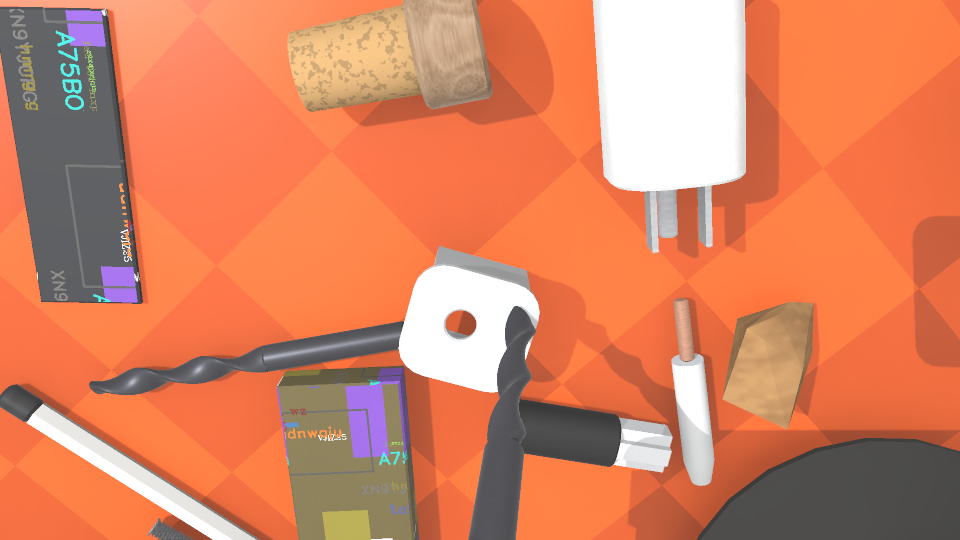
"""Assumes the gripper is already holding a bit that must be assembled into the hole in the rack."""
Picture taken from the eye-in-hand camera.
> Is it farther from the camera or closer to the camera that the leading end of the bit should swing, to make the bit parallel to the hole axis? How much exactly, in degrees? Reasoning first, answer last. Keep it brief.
If it were straight, the bit would be seen about 21° from end-on
It's seen about 30° from end-on
Its rear end leans 30 - 21 = 9° farther from the camera, so its leading end points closer to the camera
Answer: farther, 9°
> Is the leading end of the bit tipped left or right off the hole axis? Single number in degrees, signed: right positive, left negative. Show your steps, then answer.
Leading end at (522, 317)
50 mm back along its center line: (504, 452)
If it were straight, that would be at (536, 413)
The difference has a component of 32.6 px left
At about 5.43 px/mm, that's 32.6 / 5.43 = 6.0 mm
Its rear end leans asin(6.0 / 50) = 7° that way, so its leading end points right
Answer: 7
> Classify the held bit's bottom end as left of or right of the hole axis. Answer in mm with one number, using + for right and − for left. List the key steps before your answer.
Leading end at (522, 317), hole at (460, 325)
Gap along the axis ≈ 0.6 mm
Pushed straight in, it lands at (522, 317)
Its miss has a component of 61.6 px right
Scale that way ≈ 4.03 px/mm
Offset = 61.6 / 4.03 = 15.3 mm
Answer: 15.3
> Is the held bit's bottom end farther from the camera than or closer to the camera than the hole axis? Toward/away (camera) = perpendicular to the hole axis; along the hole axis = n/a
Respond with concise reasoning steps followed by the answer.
Leading end at (522, 317), hole at (460, 325)
Gap along the axis ≈ 0.6 mm
Pushed straight in, it lands at (522, 317)
Its miss has a component of 6.9 px closer to the camera
Scale that way ≈ 3.78 px/mm
Offset = 6.9 / 3.78 = 1.8 mm
Answer: closer
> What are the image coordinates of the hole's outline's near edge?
(460, 311)
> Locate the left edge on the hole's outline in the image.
(445, 326)
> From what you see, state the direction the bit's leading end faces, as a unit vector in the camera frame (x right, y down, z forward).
[0.12, -0.45, 0.89]
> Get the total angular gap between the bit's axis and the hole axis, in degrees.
12°
